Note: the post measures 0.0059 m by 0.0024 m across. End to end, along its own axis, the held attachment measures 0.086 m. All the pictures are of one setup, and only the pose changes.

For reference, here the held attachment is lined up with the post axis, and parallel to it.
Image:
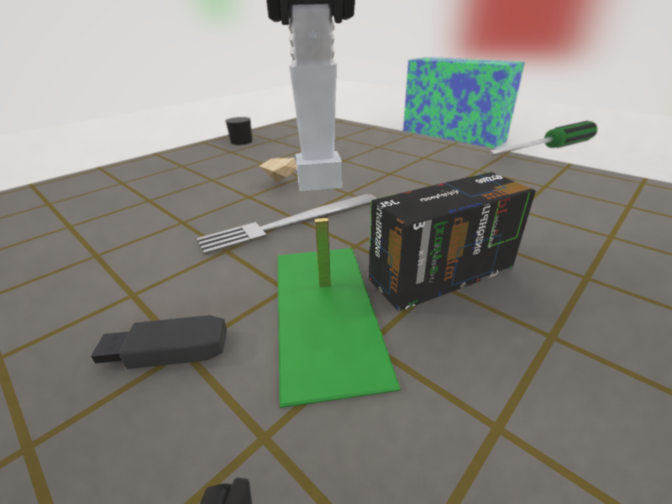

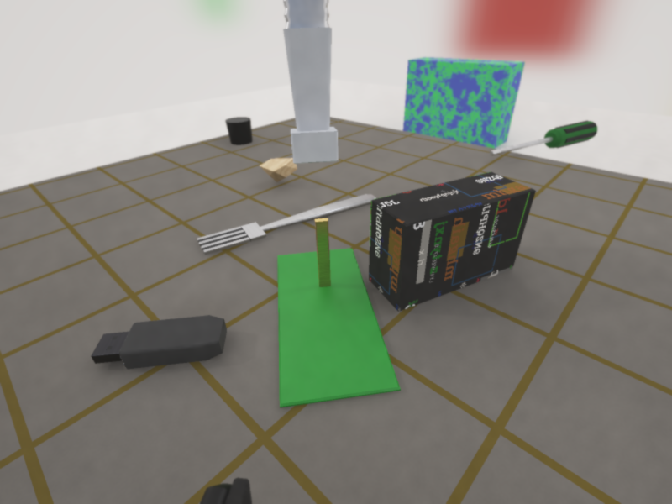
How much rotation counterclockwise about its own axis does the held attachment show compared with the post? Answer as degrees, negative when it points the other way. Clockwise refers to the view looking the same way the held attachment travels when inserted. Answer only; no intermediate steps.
-1
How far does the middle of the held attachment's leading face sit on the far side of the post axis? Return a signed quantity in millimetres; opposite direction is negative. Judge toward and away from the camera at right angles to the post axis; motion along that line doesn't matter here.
-1
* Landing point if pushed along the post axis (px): [318, 221]
